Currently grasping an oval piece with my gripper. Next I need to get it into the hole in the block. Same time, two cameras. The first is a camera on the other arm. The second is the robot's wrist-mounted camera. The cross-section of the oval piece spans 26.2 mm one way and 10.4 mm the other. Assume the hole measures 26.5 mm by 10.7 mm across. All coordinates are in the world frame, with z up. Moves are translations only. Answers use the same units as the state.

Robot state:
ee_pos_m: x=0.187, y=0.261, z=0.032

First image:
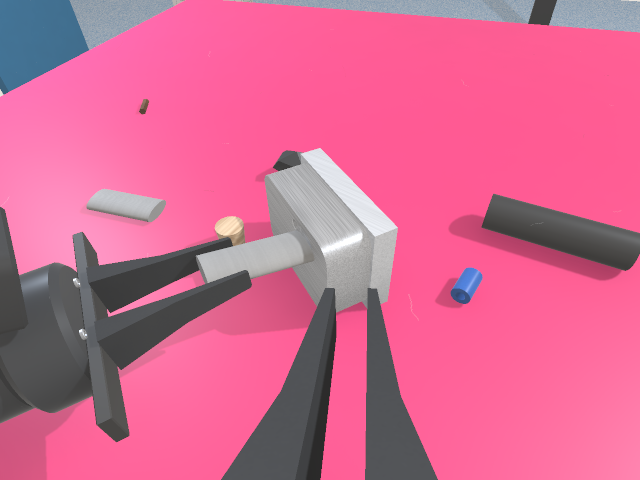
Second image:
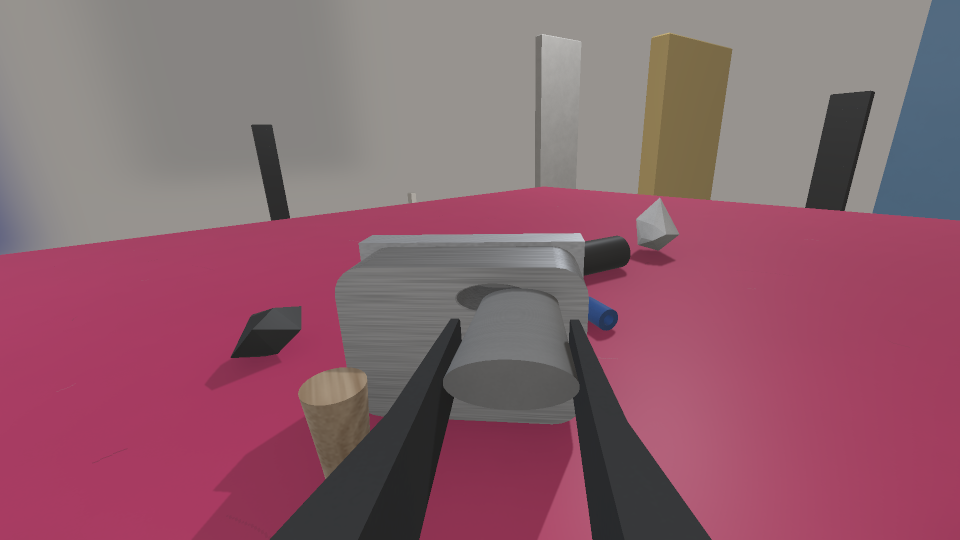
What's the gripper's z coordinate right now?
0.032 m
